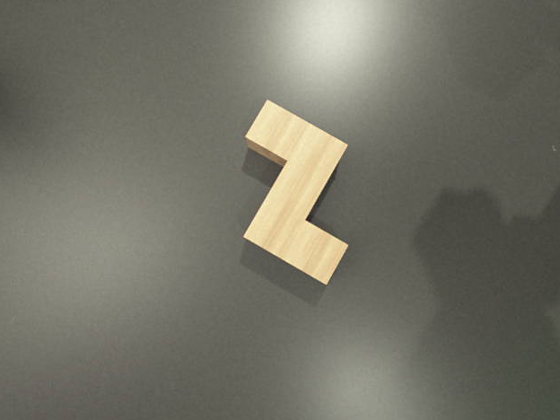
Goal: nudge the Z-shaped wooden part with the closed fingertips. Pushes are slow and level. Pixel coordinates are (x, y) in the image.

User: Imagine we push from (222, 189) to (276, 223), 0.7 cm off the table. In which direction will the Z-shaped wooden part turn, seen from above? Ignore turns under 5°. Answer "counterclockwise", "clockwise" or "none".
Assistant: counterclockwise

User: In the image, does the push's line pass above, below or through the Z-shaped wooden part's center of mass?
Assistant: Below it

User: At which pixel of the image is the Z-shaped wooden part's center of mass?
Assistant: (295, 192)

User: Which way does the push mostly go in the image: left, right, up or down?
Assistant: right
